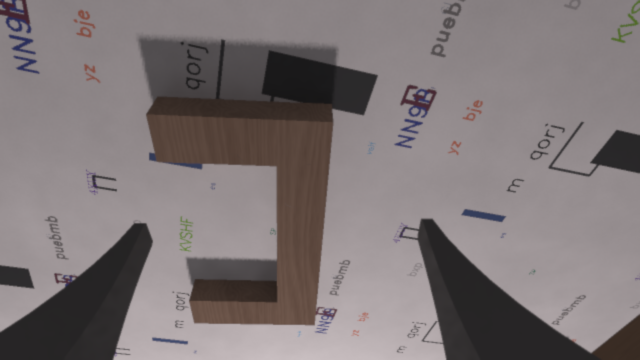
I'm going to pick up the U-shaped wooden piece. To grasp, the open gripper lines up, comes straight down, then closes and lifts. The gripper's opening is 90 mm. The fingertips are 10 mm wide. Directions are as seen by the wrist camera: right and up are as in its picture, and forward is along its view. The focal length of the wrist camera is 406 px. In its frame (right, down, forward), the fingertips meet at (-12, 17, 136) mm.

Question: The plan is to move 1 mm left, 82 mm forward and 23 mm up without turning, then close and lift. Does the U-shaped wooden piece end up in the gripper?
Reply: Yes
